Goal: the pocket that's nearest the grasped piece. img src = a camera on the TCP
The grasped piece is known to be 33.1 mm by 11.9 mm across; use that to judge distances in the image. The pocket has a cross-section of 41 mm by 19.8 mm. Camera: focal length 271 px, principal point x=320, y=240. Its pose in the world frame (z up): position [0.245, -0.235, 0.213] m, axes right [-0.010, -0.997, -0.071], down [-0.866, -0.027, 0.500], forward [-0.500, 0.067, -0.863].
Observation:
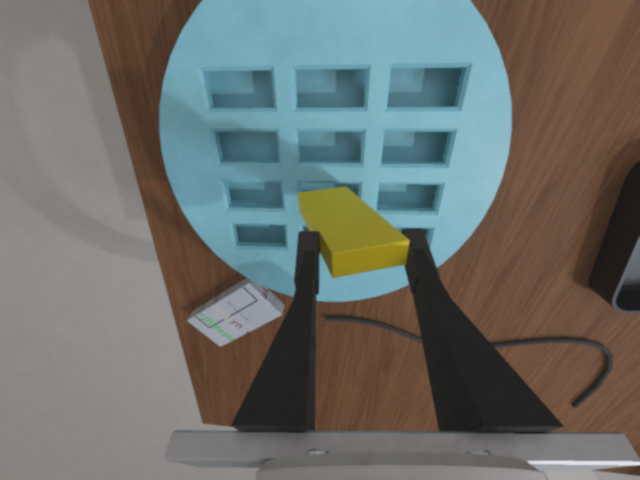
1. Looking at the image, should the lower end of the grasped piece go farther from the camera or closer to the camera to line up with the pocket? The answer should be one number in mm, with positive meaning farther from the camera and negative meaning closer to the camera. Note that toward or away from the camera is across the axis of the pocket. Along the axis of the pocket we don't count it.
2.7
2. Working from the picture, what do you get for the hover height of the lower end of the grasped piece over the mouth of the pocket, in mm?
9.5
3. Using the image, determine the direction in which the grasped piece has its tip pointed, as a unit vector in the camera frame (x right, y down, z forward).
[-0.24, -0.44, 0.87]
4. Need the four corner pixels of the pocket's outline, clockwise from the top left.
x=299, y=183, x=359, y=184, x=357, y=211, x=300, y=210
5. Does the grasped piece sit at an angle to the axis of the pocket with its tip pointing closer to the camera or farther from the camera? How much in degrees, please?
5° farther
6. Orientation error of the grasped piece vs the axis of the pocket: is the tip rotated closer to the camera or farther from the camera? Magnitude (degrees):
5° farther
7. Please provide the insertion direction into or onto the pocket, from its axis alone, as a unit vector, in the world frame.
[0.00, 0.00, -1.00]
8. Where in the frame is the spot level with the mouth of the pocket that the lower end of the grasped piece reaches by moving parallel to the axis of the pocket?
x=323, y=193
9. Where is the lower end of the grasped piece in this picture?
x=322, y=198
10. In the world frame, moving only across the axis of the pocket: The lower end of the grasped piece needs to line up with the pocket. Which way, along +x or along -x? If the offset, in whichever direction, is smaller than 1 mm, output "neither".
-x
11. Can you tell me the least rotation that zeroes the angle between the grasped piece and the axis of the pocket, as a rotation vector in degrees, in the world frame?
[-18, -3, 0]
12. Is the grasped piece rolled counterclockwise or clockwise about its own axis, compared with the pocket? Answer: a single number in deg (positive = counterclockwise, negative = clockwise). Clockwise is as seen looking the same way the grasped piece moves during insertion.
2
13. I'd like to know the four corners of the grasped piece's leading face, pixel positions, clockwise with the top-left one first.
x=298, y=193, x=345, y=187, x=345, y=202, x=299, y=208
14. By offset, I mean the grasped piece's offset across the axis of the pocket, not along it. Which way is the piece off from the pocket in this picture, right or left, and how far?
Left, 4.4 mm
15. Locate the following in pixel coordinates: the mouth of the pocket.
x=329, y=197
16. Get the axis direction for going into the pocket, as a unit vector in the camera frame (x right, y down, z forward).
[0.07, -0.50, 0.86]
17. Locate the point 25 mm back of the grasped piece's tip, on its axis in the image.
x=332, y=211
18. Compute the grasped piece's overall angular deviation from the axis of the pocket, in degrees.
18
